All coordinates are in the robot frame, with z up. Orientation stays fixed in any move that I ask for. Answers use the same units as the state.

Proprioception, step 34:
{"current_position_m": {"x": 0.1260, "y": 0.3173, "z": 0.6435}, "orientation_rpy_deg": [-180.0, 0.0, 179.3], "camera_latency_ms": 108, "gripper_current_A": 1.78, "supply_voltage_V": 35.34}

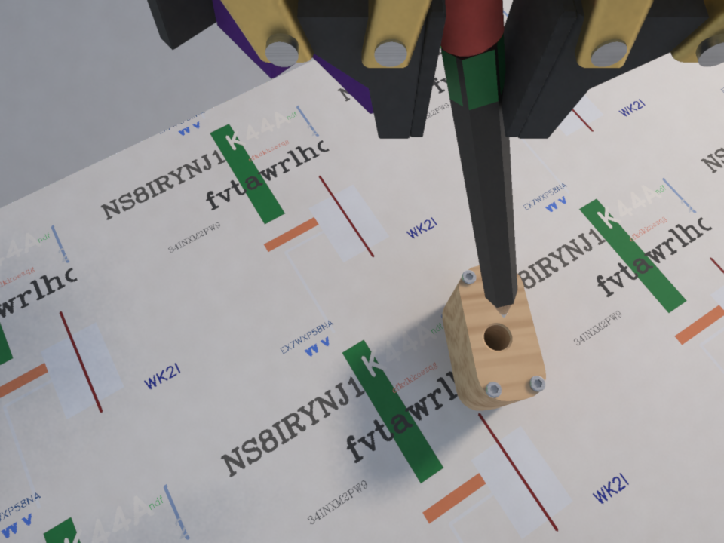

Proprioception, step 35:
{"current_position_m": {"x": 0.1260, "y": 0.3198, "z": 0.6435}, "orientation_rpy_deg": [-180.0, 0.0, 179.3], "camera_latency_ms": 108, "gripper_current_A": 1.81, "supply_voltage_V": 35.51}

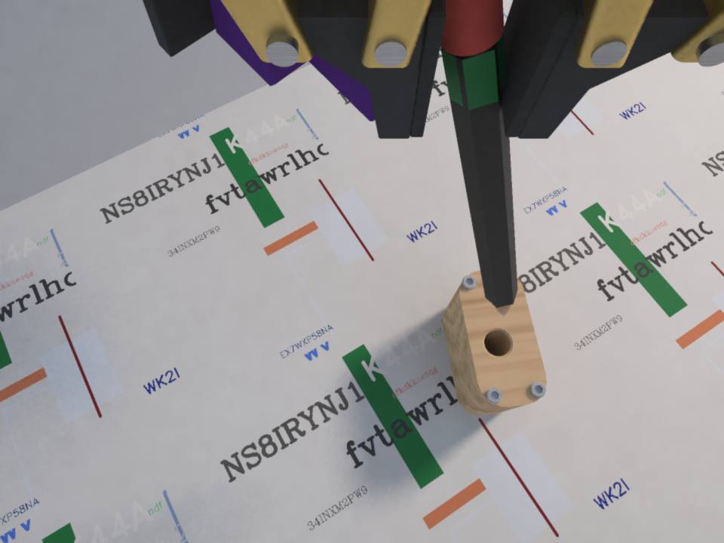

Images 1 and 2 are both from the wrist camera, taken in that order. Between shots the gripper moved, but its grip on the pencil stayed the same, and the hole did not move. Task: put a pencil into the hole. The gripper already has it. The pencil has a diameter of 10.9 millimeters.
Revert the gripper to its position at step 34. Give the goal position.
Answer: {"x": 0.1260, "y": 0.3173, "z": 0.6435}

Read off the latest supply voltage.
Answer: 35.51 V
